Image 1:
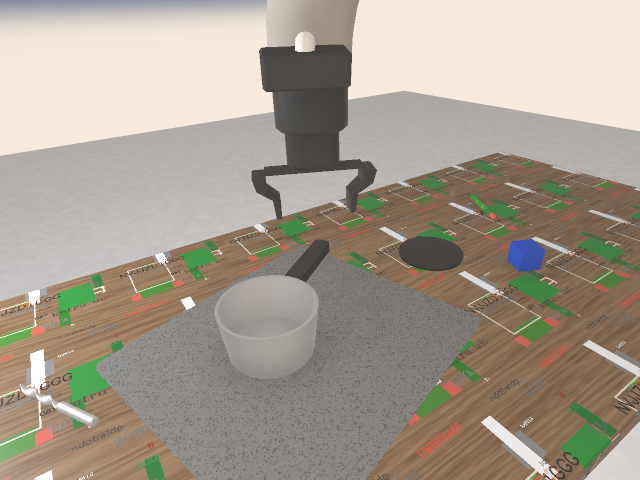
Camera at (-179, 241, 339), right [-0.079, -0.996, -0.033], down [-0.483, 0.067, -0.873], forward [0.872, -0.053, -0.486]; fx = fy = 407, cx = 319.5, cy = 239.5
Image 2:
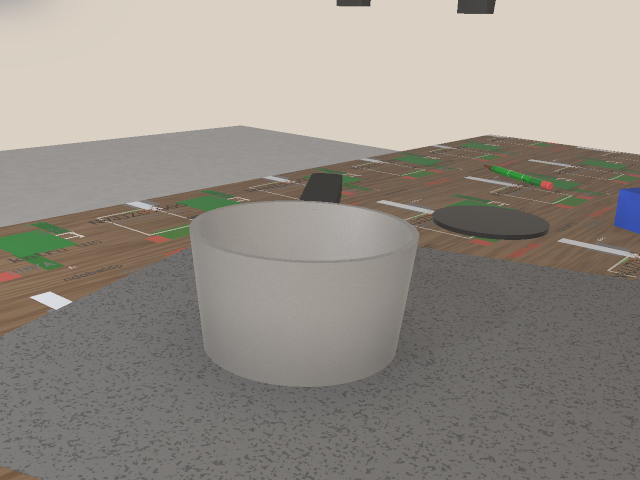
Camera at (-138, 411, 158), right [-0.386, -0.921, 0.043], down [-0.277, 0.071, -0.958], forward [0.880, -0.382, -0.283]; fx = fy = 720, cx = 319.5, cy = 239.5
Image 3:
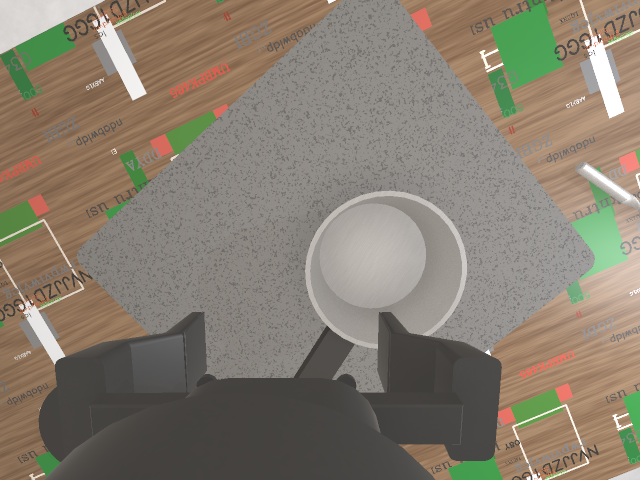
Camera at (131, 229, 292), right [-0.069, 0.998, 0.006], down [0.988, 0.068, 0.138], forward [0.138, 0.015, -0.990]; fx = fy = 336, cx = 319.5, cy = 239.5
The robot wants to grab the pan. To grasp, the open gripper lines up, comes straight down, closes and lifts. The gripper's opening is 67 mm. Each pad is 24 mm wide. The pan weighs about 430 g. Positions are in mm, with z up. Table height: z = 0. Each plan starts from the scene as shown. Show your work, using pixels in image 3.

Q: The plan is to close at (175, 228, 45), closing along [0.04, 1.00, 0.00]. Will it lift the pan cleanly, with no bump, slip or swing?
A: Open fingertips: (268, 247) and (357, 257)
Their height above the table: 45 mm
Way in: clear.
The fingers overlap it by 17 mm from their tips.
Width at the pads: 8 mm
Once gripped, the pads press on it about 10° from head-on.
Weight: about 430 g
Center of mass: (372, 269), 52 mm horizontally from the middle of where it's gripped
The pads can hold that.
Answer: Yes

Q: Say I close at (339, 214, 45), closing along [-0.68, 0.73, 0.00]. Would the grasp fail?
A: Open fingertips: (250, 473) and (313, 426)
Their height above the table: 45 mm
Way in: clear.
The fingers overlap it by 13 mm from their tips.
They only catch its edge, so the first finger pushes it aside.
Answer: Yes.
